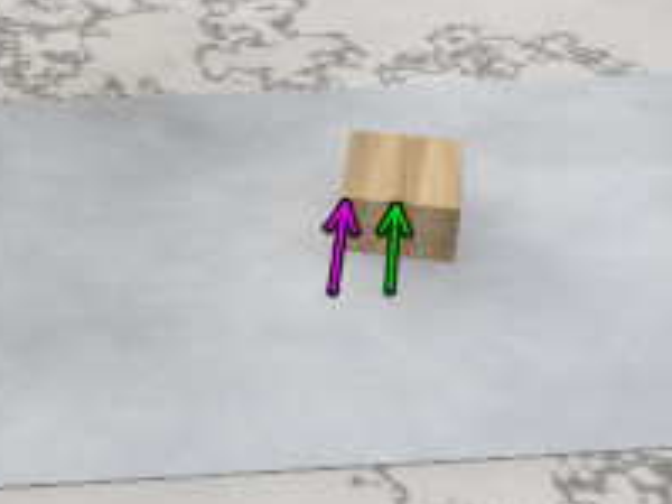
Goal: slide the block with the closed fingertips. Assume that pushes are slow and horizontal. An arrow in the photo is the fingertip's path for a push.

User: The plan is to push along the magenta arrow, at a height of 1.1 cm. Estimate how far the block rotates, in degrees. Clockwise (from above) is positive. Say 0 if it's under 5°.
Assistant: 22
